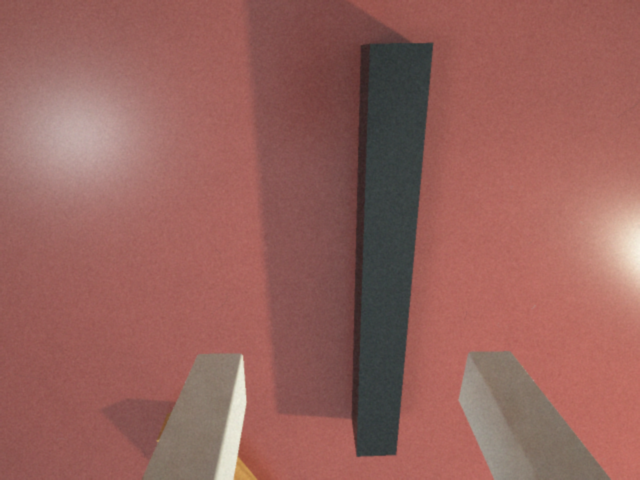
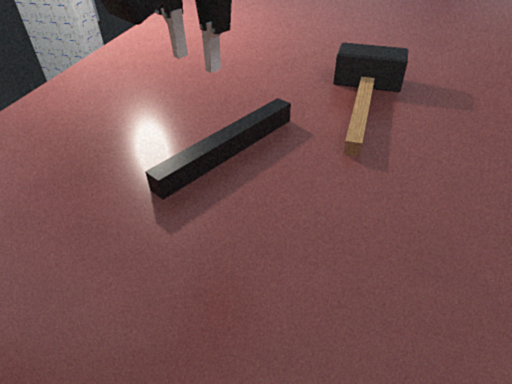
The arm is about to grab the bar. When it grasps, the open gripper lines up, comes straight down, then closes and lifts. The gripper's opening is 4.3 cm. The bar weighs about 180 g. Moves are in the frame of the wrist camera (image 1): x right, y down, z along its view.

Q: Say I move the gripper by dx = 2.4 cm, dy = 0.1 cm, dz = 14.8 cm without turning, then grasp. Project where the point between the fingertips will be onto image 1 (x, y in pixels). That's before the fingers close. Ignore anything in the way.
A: [376, 290]

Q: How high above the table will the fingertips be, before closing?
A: 2.2 cm

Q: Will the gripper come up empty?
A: No.

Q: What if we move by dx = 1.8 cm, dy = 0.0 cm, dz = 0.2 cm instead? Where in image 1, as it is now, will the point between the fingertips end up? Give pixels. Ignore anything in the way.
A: [443, 374]

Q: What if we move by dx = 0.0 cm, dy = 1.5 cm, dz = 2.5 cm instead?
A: [346, 406]

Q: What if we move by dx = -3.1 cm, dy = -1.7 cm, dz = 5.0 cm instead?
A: [244, 270]
